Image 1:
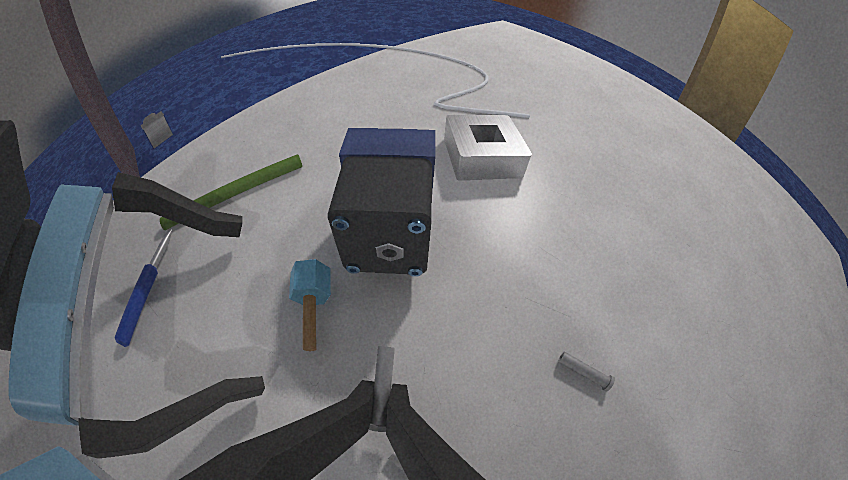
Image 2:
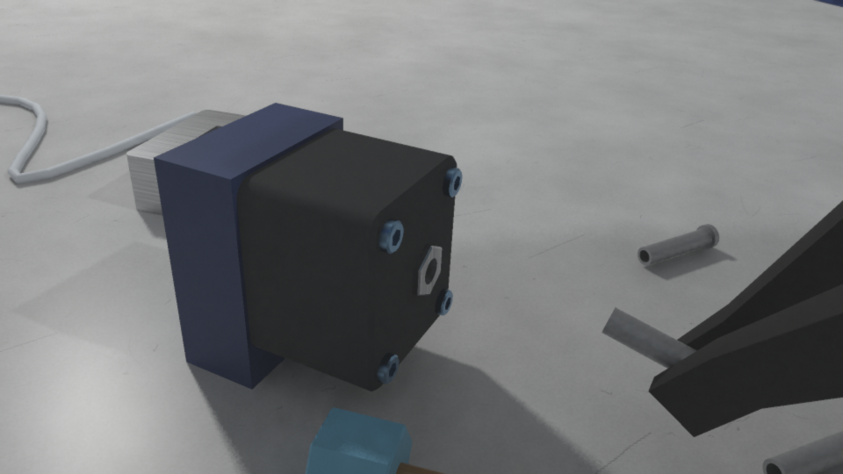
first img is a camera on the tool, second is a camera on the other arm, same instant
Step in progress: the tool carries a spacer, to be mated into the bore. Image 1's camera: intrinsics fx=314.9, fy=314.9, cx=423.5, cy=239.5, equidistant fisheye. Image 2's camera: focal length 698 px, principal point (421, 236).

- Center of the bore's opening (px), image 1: (389, 253)
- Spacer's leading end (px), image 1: (386, 347)
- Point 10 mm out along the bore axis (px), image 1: (387, 274)
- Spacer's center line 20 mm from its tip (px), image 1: (381, 401)
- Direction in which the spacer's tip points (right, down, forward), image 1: [0.08, -0.92, 0.39]
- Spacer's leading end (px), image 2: (608, 319)
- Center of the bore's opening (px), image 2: (431, 271)
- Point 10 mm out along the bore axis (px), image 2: (471, 283)
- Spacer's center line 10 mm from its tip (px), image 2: (653, 344)
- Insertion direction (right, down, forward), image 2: [-0.89, -0.26, 0.37]
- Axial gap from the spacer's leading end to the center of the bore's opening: 4.02 cm
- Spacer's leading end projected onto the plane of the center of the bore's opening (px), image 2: (434, 267)
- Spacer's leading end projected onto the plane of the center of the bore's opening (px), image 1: (394, 253)

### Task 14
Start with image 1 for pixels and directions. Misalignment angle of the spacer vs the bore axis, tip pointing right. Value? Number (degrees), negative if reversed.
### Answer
1

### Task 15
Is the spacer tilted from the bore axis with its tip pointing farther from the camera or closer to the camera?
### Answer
Closer

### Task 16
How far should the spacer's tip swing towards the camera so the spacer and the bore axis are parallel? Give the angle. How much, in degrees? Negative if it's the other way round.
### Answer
-13

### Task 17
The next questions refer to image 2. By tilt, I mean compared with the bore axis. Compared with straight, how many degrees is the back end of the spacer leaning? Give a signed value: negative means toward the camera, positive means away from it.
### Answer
+5°

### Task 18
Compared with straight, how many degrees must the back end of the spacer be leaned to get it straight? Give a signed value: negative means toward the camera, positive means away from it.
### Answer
-5°

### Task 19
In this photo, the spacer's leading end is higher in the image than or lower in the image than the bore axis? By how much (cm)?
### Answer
0.11 cm higher
